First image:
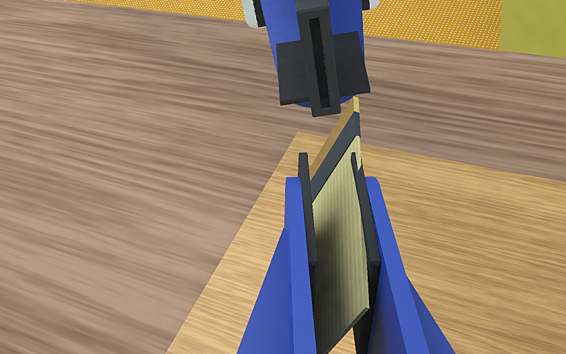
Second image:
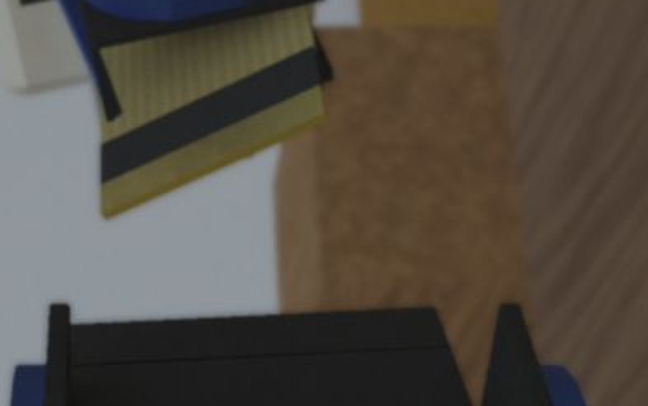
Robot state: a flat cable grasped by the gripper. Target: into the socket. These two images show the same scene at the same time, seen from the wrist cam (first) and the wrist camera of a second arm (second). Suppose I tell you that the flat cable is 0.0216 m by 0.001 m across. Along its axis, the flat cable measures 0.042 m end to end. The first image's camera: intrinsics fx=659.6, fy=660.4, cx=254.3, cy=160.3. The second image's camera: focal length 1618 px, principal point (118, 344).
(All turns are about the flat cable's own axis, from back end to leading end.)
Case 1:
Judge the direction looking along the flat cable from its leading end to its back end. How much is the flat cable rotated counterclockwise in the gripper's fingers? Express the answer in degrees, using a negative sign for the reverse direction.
20

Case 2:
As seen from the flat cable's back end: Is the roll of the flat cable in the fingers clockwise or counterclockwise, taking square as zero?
Clockwise

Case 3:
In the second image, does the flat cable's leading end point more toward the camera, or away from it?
Toward

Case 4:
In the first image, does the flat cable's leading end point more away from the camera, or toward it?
Away

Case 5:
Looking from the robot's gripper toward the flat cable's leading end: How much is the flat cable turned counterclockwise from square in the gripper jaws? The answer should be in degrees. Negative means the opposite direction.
-20
